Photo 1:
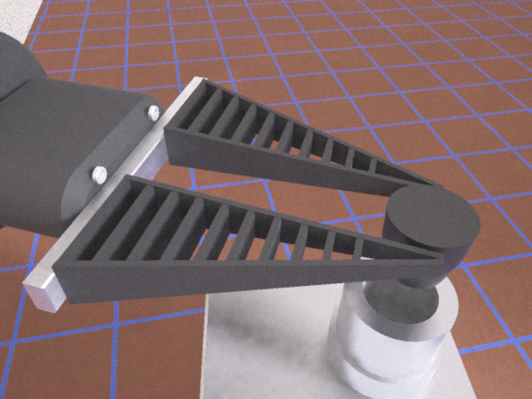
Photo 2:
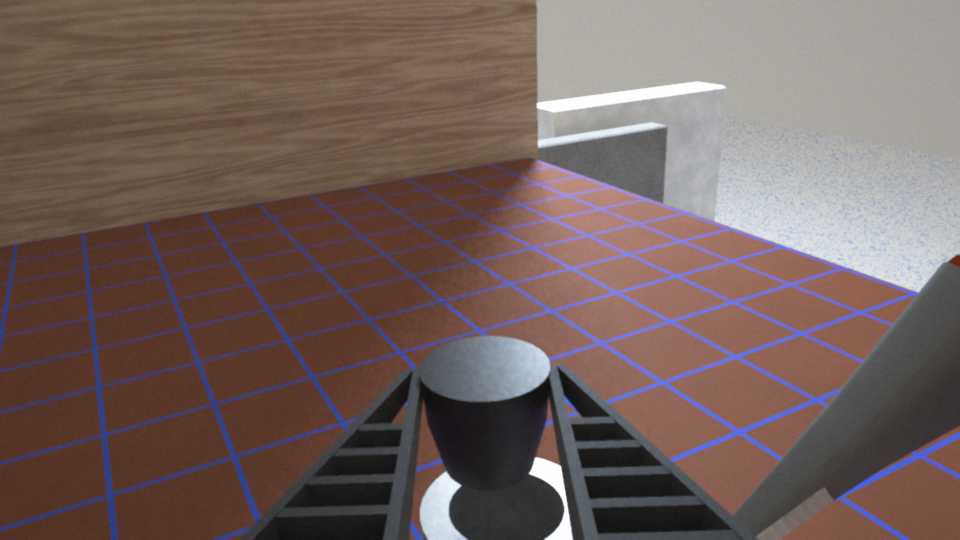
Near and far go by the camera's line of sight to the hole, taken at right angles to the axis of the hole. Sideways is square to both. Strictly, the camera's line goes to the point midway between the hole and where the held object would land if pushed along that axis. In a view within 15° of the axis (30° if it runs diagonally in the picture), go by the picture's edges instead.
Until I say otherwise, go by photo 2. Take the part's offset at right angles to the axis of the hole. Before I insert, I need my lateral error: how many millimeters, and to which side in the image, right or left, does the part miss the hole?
3 mm, left

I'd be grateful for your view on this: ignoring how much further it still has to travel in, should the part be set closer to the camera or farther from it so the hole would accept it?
closer

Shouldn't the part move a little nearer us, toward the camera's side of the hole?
Yes

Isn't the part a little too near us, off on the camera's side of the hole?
No
